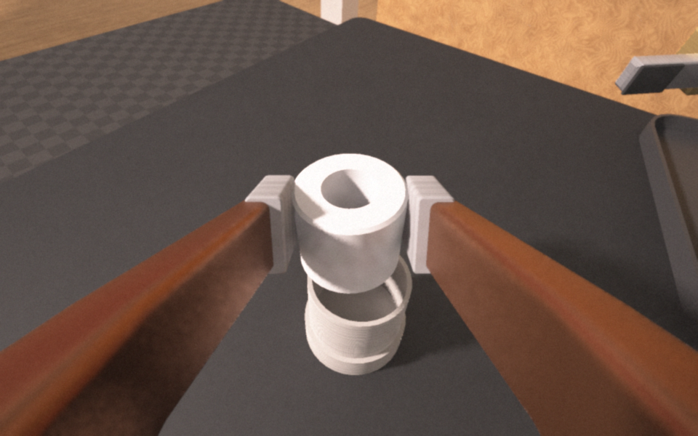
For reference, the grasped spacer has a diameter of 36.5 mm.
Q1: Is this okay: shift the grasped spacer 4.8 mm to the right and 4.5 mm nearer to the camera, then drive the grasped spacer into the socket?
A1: Not yet. Tilt the grasped spacer's top 2.7 deg to the right, pivoting on its leading end. Then make that move, and guide it straight in.
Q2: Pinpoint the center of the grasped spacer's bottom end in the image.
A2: [349, 250]
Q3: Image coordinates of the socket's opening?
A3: [359, 277]
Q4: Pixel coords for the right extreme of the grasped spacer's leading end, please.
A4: [398, 254]
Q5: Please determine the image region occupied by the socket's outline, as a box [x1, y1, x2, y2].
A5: [311, 240, 407, 321]
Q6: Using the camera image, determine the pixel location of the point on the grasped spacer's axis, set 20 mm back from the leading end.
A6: [349, 214]
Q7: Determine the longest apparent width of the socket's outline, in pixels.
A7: 95
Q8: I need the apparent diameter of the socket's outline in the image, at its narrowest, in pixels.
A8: 81
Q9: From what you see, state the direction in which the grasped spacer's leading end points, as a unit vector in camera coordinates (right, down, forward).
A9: [0.00, 0.68, 0.73]
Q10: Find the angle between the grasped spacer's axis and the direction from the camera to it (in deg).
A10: 37.8
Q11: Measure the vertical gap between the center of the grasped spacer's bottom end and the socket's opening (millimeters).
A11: 10.4
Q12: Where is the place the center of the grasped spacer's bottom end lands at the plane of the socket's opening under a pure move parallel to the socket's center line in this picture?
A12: [348, 267]
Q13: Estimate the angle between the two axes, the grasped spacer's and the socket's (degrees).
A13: 2.8
